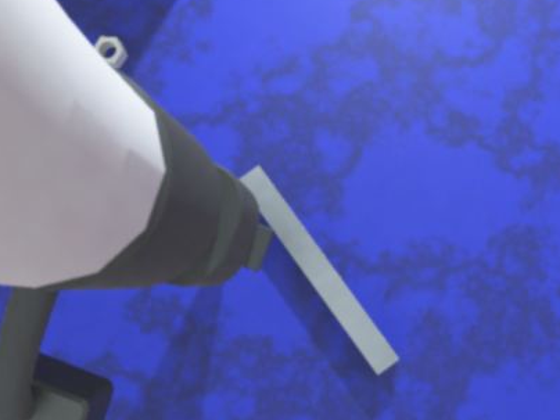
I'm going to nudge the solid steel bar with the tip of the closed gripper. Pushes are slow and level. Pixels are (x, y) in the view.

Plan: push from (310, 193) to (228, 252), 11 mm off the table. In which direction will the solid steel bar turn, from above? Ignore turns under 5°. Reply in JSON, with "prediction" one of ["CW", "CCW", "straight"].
{"prediction": "CCW"}
